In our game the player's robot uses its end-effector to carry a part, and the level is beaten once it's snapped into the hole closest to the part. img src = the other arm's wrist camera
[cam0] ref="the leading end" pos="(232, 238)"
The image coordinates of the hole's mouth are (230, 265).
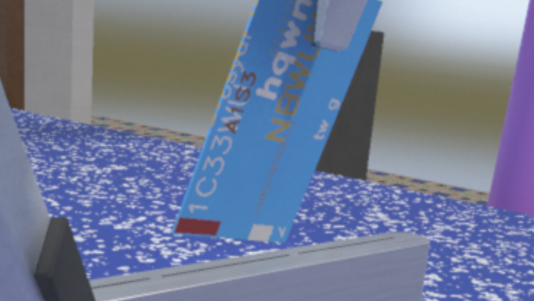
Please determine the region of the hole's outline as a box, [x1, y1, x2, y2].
[162, 254, 289, 276]
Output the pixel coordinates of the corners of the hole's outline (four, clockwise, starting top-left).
(162, 275), (286, 254), (289, 255), (165, 276)
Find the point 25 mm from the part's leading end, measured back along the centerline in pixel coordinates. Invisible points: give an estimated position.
(260, 166)
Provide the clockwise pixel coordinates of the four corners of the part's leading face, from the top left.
(174, 233), (280, 241), (282, 242), (176, 235)
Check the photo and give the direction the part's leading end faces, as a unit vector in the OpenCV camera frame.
[-0.38, 0.89, 0.27]
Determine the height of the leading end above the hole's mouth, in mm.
8.6
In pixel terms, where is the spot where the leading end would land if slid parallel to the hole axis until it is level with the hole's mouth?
(230, 264)
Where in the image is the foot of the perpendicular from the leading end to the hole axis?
(232, 239)
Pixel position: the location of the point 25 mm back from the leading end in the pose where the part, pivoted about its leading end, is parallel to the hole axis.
(238, 161)
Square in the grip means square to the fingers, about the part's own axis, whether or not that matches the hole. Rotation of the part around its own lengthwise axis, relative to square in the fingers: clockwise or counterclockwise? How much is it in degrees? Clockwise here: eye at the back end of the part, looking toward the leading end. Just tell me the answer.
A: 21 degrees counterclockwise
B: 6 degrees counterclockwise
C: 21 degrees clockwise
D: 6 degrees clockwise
A
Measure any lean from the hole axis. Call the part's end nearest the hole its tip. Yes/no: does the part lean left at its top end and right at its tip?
no
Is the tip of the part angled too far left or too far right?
Too far left
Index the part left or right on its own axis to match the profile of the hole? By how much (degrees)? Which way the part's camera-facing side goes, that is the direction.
5 degrees left
